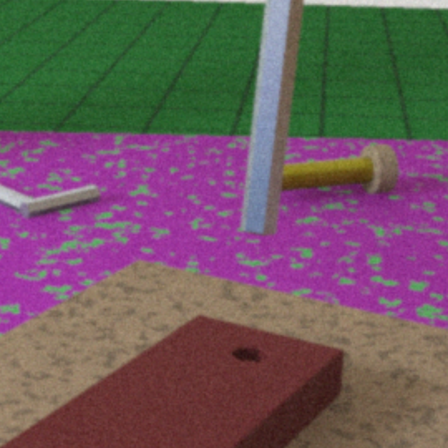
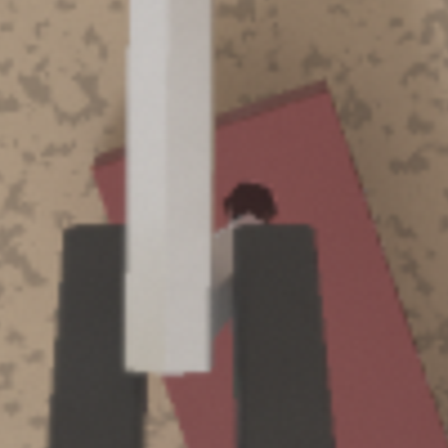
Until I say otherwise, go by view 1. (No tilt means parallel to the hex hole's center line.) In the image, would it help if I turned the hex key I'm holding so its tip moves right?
Yes

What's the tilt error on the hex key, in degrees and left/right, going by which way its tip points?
4° left

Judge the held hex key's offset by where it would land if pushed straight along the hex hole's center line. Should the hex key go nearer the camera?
Yes

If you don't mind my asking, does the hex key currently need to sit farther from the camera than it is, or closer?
closer

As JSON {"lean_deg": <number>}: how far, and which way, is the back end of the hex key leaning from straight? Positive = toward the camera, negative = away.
{"lean_deg": -10}

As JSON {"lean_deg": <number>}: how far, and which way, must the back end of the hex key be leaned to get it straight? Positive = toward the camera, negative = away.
{"lean_deg": 10}
